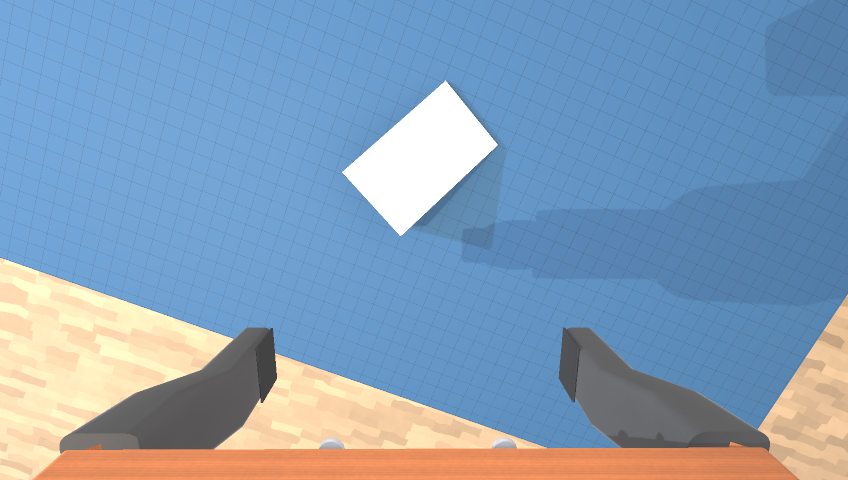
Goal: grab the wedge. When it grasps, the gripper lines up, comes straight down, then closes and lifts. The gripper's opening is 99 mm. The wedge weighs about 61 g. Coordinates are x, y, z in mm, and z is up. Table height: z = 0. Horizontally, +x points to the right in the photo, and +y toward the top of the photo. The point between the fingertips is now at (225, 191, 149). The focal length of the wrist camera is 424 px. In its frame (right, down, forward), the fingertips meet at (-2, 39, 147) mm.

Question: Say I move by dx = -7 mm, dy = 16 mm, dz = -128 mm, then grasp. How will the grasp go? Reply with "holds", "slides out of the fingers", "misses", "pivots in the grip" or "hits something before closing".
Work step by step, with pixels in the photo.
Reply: Open fingertips: (329, 229) and (486, 230)
Their height above the table: 20 mm
Way in: clear.
The fingers overlap it by 8 mm from their tips.
They meet a corner or a slope.
That's too steep for friction to hold.
Answer: slides out of the fingers
